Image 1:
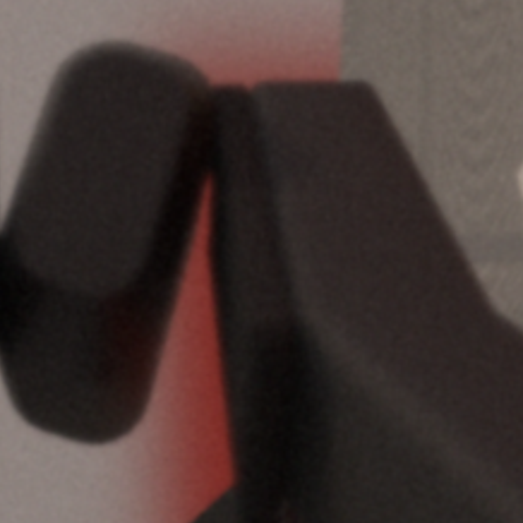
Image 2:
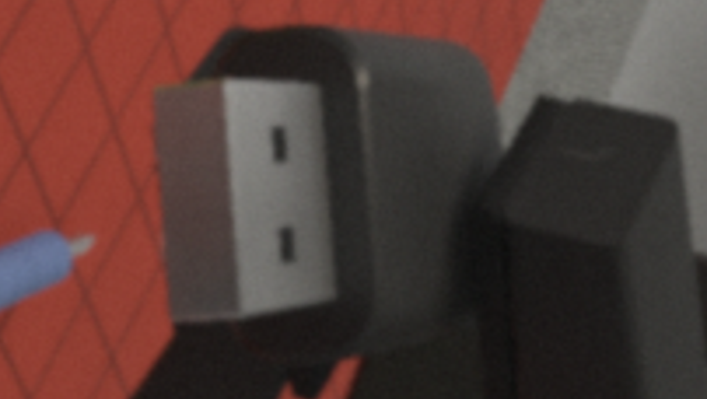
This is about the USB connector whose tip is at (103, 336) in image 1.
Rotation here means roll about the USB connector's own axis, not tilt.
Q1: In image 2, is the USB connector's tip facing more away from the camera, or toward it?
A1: toward
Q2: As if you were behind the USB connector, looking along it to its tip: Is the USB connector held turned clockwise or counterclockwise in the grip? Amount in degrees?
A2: clockwise, 17°
